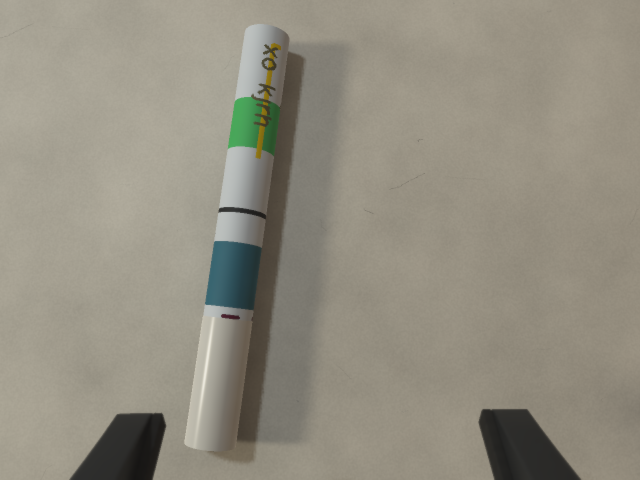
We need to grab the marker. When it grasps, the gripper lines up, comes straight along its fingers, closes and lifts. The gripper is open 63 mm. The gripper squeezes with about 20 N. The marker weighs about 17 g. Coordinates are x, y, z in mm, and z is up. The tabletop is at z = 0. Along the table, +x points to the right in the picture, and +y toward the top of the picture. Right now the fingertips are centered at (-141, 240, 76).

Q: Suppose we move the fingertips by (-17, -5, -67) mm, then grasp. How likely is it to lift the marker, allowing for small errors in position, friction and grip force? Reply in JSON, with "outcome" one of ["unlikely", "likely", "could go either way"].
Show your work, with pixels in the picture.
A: Open fingertips: (171, 397) and (368, 395)
Their height above the table: 9 mm
Way in: clear.
The fingers overlap it by 12 mm from their tips.
Width at the pads: 15 mm
Once gripped, the pads press on it head-on.
Weight: about 17 g
Center of mass: (240, 230)
The pads can hold that.
Answer: {"outcome": "likely"}

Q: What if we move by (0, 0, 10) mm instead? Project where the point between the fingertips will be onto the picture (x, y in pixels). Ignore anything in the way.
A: (322, 425)

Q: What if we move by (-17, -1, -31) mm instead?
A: (256, 402)
